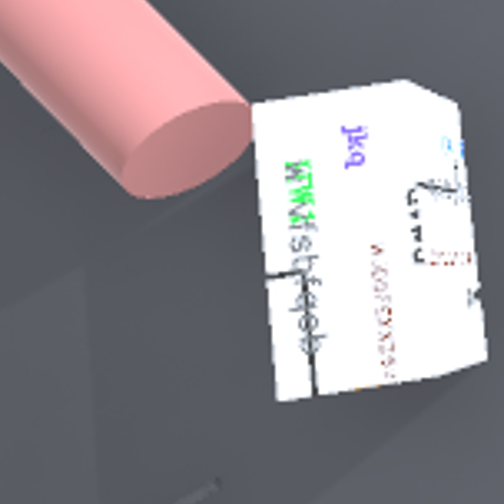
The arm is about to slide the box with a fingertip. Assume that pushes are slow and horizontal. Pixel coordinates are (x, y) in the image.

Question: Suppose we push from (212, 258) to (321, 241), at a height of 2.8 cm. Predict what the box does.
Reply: It slides along with almost no turn.
